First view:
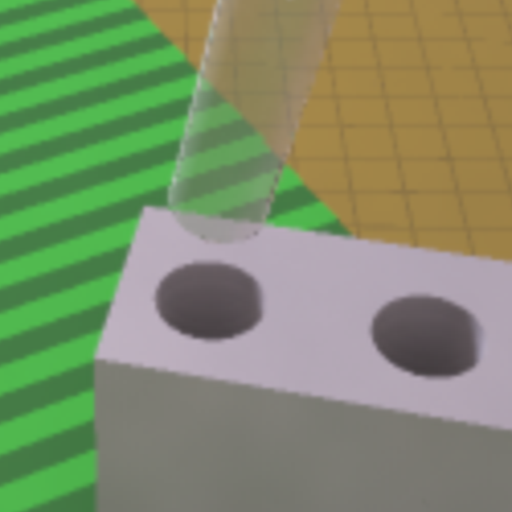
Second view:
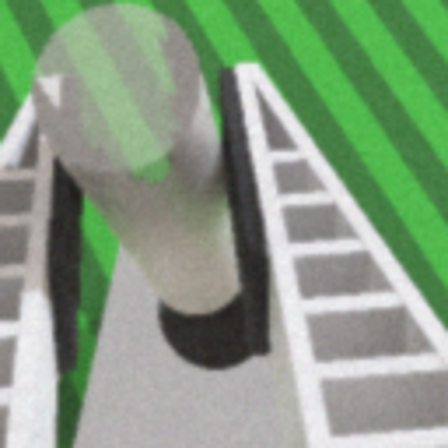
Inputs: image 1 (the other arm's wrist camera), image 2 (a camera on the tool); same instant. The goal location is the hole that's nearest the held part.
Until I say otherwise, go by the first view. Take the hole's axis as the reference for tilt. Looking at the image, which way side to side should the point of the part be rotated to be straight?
Right
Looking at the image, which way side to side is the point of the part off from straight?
Left
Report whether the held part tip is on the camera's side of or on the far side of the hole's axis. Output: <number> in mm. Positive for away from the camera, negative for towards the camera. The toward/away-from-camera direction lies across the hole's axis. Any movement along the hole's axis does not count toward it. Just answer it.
-3
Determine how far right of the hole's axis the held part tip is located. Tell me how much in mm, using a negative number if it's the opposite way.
0
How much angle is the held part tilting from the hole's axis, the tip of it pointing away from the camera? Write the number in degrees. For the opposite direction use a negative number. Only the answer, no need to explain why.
5
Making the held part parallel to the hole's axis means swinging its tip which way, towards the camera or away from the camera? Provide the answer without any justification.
towards
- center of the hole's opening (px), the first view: (210, 299)
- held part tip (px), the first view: (216, 210)
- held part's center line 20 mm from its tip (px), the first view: (245, 113)
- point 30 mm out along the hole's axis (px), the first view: (222, 161)
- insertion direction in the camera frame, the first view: [0.00, 0.63, 0.78]
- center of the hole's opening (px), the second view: (215, 307)
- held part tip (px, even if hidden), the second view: (197, 260)
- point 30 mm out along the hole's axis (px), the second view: (219, 248)
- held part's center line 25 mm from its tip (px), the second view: (182, 227)
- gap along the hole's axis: 23 mm
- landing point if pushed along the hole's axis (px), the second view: (196, 304)
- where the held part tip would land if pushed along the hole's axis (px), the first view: (207, 312)
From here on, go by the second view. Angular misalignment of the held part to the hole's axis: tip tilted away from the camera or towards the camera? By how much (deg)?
8° away
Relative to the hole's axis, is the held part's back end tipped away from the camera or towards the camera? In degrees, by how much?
8° towards
